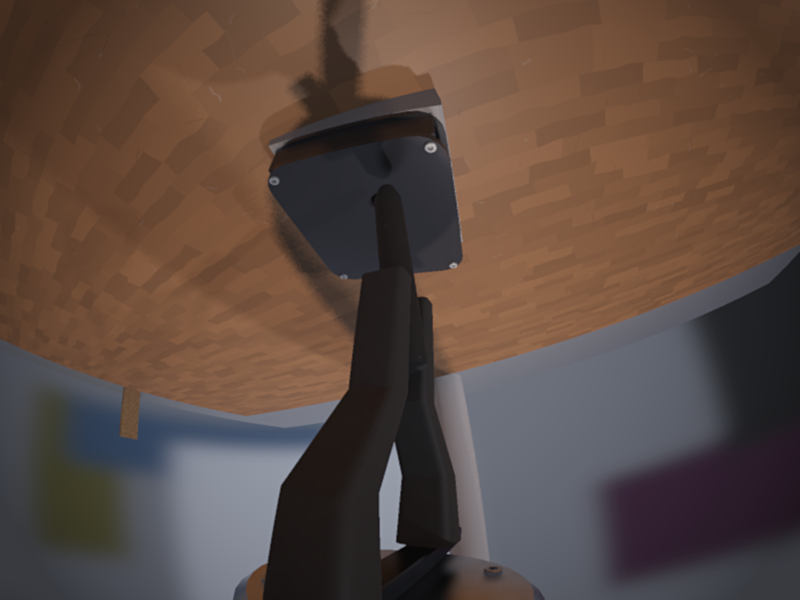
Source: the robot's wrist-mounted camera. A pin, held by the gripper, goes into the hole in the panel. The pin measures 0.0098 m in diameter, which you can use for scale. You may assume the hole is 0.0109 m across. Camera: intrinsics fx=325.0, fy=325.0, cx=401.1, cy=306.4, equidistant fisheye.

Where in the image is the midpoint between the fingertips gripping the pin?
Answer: x=399, y=291
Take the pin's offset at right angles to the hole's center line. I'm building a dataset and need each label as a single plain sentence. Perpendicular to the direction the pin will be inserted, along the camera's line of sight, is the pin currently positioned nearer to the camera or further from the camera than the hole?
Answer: It is positioned nearer to the camera.
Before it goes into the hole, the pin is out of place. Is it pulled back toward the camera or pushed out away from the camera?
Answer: Pulled back
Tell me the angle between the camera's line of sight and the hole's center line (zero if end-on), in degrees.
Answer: 46
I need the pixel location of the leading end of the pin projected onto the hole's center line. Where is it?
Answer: x=383, y=214
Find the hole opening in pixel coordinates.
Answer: x=384, y=202
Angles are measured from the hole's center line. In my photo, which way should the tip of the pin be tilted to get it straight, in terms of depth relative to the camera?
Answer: Toward the camera
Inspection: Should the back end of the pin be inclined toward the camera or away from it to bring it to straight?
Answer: The back end should be inclined 5° away from the camera.
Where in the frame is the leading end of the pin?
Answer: x=386, y=190
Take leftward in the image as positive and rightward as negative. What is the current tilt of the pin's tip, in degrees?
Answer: 7°
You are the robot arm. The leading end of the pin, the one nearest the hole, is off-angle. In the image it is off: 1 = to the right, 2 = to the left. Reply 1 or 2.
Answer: 2
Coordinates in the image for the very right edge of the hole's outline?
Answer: x=397, y=203
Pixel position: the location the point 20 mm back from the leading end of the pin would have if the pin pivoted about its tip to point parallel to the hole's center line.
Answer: x=383, y=233
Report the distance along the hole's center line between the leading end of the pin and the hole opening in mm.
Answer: 7 mm
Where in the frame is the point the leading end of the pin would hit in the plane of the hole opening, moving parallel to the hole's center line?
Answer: x=387, y=178
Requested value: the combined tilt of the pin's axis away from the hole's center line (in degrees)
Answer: 9
